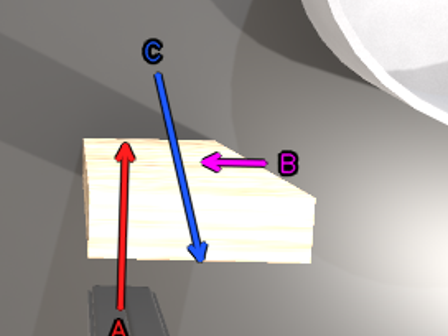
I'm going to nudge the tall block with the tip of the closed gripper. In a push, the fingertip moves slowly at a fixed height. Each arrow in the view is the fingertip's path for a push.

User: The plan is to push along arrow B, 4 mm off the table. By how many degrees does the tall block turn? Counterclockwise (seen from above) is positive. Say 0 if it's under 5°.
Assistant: 0
